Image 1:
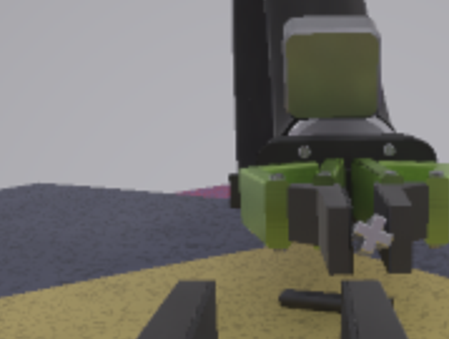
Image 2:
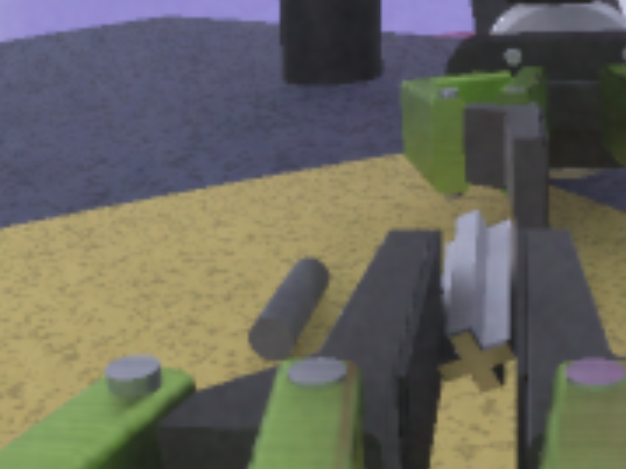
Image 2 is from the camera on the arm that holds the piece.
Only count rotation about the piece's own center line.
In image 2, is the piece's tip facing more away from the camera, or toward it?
away

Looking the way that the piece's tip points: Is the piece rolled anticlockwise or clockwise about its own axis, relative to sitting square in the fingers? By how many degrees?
anticlockwise, 24°

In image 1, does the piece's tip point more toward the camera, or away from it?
toward
